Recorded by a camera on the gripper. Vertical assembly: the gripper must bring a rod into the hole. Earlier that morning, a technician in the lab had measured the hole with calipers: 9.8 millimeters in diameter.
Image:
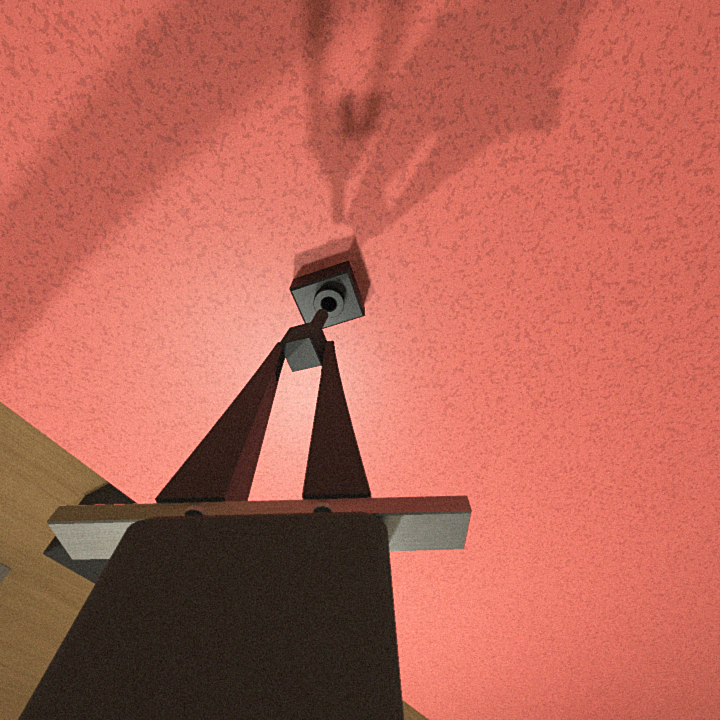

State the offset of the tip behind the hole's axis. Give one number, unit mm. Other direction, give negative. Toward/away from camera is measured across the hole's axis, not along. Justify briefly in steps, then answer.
Tip at (322, 314), hole at (328, 304)
Gap along the axis ≈ 21.1 mm
Pushed straight in, it lands at (324, 301)
Its miss has a component of 2.4 px toward the viewer
Scale that way ≈ 1.4 px/mm
Offset = 2.4 / 1.4 = 1.7 mm
So: -1.7

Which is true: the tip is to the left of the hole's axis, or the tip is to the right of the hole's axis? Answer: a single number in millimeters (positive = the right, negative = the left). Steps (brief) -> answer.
Tip at (322, 314), hole at (328, 304)
Gap along the axis ≈ 21.1 mm
Pushed straight in, it lands at (324, 301)
Its miss has a component of 4.5 px to the left
Scale that way ≈ 1.51 px/mm
Offset = 4.5 / 1.51 = 3.0 mm
So: -3.0

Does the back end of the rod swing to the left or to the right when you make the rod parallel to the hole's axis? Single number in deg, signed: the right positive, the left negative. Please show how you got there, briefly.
Tip at (322, 314)
50 mm back along its center line: (300, 354)
If it were straight, that would be at (315, 355)
The difference has a component of 14.7 px to the left
At about 2.01 px/mm, that's 14.7 / 2.01 = 7.3 mm
Its back end leans asin(7.3 / 50) = 8° that way, so its tip points to the right
So: 8
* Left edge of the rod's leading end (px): (317, 313)
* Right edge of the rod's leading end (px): (327, 315)
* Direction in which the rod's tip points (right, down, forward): [0.13, -0.50, 0.85]
